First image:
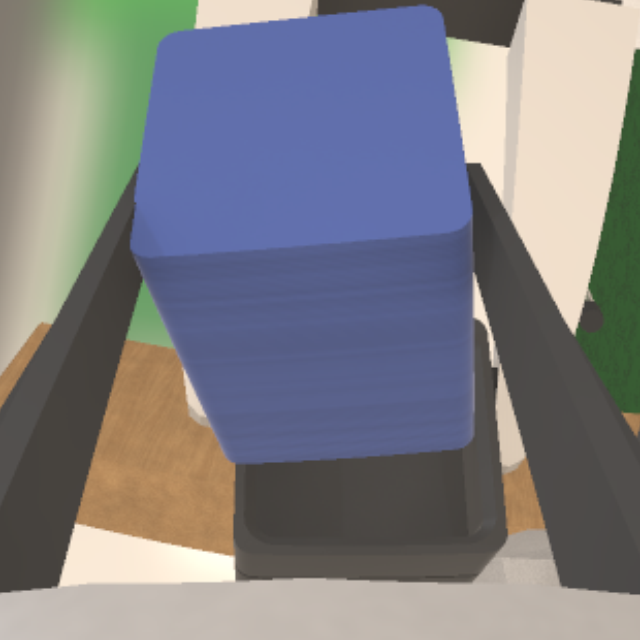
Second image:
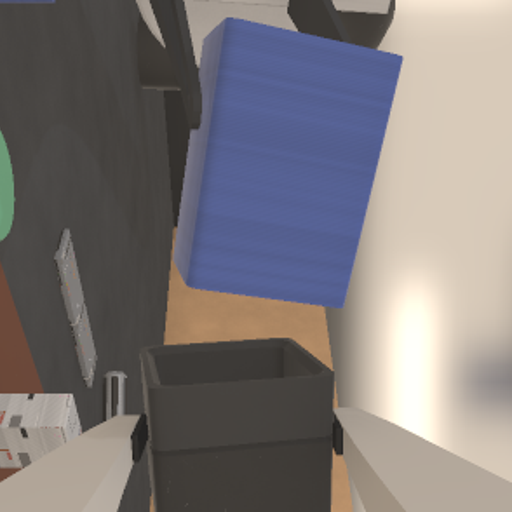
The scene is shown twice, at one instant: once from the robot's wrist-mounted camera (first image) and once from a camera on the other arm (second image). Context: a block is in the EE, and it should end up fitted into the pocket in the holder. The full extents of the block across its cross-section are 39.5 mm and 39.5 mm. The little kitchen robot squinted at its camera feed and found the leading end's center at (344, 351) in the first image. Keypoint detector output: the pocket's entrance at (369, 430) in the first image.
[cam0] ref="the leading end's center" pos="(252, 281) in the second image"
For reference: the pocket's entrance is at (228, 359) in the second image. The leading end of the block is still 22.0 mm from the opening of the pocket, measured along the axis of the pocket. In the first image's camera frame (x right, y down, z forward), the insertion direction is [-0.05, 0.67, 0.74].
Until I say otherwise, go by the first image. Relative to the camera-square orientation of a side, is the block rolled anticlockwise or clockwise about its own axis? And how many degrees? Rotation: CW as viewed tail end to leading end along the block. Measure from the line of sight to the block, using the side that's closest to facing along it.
8° clockwise
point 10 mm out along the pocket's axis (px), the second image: (227, 324)
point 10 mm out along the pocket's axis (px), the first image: (375, 408)
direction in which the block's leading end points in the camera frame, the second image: [-0.17, 0.91, 0.37]
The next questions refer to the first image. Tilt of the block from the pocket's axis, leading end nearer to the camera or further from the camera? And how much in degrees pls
2° nearer
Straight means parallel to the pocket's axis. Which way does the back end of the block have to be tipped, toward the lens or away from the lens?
Toward the lens
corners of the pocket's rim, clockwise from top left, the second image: (152, 348), (281, 340), (319, 372), (162, 384)
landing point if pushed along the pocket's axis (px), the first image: (334, 404)
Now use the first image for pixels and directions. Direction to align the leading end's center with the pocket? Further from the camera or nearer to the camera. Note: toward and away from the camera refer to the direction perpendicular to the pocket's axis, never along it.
nearer
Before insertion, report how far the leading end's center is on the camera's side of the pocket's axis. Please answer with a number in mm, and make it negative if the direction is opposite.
-3.6
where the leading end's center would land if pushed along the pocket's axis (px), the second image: (253, 362)
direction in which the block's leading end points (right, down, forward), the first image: [0.13, 0.72, 0.68]
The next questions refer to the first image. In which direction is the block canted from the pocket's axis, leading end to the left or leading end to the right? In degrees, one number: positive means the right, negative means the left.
12
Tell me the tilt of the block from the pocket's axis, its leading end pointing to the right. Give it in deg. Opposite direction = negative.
12
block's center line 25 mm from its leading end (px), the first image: (326, 262)
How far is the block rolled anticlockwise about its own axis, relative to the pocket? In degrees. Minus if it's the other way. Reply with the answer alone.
0
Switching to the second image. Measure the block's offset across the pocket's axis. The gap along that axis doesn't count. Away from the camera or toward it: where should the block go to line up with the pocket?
Away from it
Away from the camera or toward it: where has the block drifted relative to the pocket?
Toward it
